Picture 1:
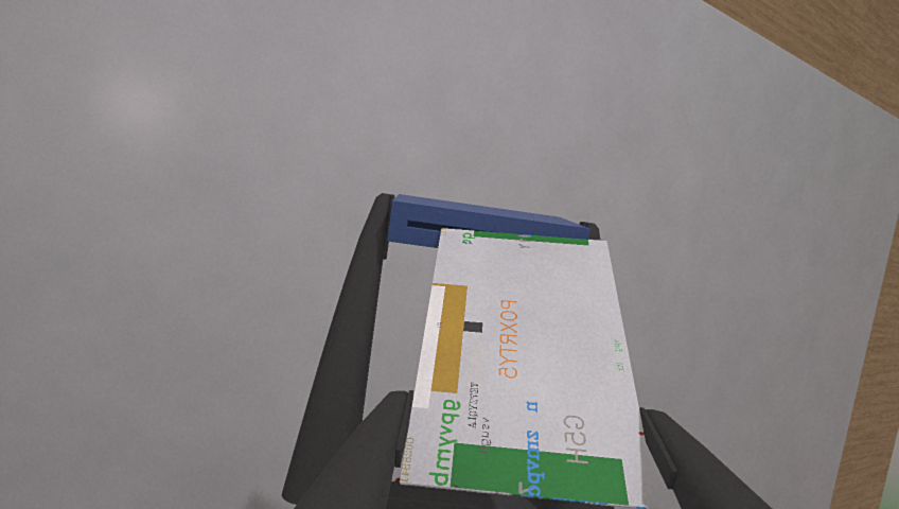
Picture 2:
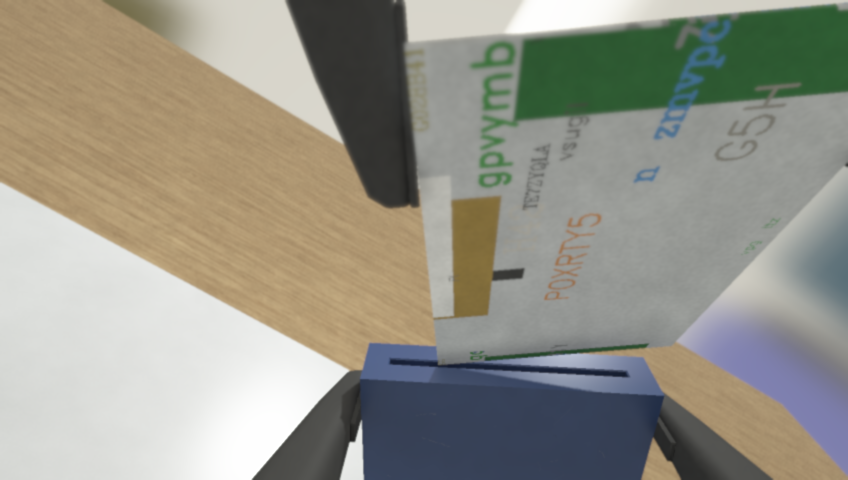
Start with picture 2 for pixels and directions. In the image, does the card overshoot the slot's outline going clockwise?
No.

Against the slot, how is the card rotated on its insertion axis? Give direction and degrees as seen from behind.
Anticlockwise 6°

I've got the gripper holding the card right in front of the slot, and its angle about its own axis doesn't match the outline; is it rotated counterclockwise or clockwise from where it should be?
It's rotated 6° counterclockwise from where it should be.

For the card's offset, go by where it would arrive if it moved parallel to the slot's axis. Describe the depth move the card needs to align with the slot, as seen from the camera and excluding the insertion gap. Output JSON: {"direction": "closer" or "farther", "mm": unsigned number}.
{"direction": "closer", "mm": 4.1}

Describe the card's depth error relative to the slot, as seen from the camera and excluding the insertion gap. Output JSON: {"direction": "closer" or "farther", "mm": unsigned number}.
{"direction": "farther", "mm": 4.1}

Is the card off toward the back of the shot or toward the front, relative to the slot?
Toward the back

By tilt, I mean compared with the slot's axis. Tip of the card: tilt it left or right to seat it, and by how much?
Right by 4°

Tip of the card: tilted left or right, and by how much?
Left by 4°

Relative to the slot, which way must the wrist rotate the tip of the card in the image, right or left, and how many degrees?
Right, 4 degrees

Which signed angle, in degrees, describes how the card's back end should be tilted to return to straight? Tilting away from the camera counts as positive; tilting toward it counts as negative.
+33°

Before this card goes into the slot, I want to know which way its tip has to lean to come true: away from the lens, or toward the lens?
Toward the lens

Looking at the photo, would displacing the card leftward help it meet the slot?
Yes

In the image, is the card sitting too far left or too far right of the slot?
Right
